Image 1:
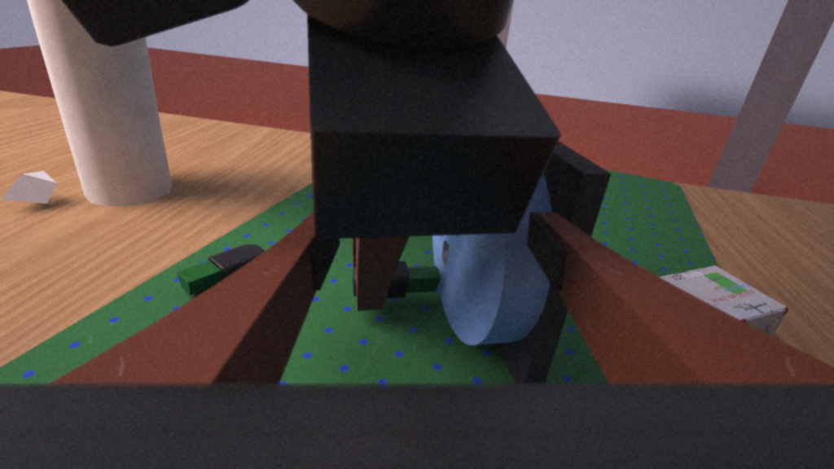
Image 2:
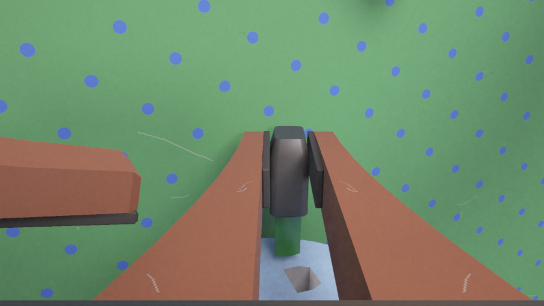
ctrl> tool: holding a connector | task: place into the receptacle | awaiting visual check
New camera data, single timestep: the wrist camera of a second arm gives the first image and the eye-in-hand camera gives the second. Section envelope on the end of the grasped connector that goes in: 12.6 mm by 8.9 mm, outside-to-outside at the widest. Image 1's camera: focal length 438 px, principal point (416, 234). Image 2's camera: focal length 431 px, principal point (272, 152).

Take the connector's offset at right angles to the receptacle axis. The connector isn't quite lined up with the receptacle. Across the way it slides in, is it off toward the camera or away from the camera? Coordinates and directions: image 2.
away
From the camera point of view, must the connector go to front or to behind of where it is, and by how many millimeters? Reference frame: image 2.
To front, 14 mm
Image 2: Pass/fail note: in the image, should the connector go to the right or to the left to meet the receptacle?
To the right
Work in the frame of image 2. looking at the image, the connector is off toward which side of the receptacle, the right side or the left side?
the left side
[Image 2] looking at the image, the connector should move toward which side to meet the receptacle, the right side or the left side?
the right side
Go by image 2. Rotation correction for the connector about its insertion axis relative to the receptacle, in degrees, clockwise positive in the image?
-19
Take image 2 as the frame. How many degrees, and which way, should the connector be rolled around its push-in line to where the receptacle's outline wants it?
19° counterclockwise.
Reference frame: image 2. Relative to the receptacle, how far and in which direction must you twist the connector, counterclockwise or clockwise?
Twist it 19° counterclockwise.
